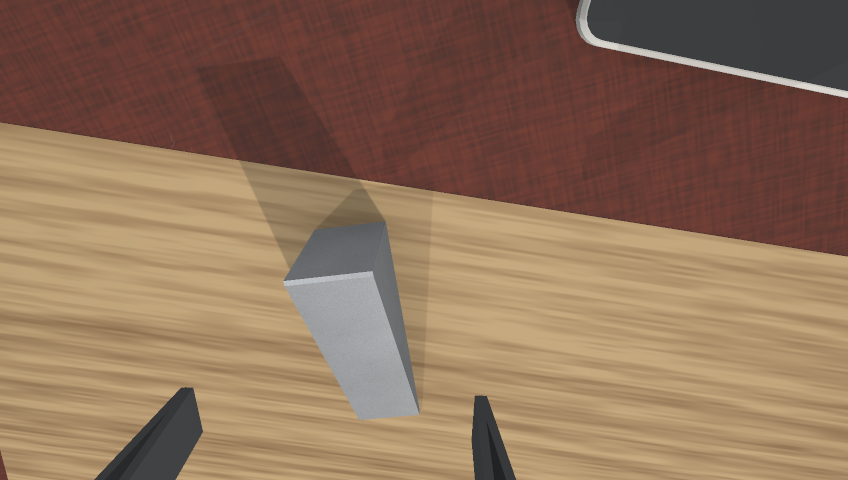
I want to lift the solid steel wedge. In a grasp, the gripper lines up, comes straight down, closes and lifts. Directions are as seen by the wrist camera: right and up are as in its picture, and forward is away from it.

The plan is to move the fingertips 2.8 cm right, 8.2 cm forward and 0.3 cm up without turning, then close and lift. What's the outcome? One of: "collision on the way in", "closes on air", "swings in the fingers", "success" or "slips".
collision on the way in
